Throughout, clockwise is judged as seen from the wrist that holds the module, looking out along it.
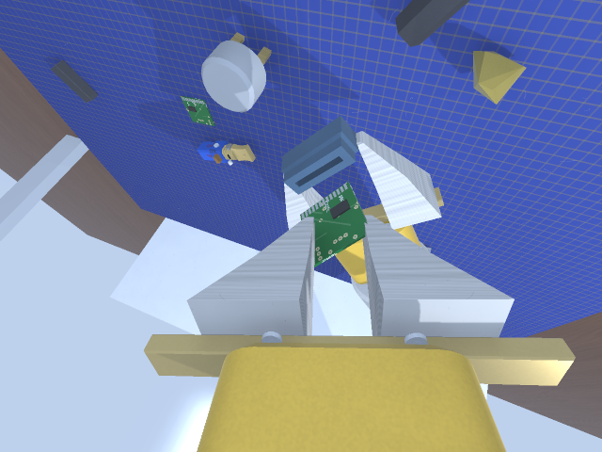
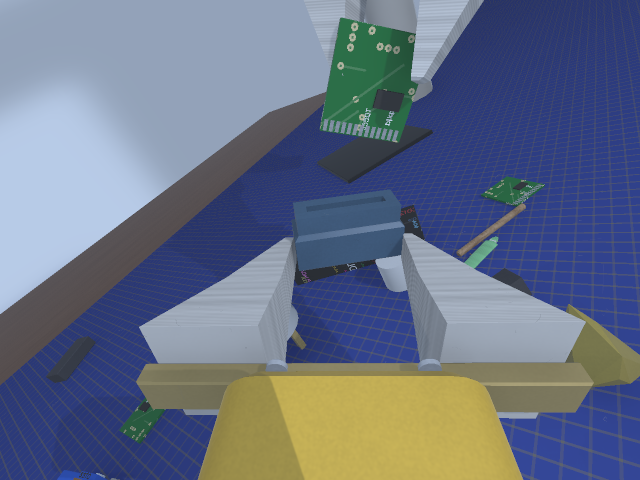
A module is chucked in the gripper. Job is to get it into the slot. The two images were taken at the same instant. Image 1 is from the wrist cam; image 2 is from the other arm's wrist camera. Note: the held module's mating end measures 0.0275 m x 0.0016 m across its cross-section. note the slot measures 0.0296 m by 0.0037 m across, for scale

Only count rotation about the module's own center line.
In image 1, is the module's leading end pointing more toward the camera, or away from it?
Away
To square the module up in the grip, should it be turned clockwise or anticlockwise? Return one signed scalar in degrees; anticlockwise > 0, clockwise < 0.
-31
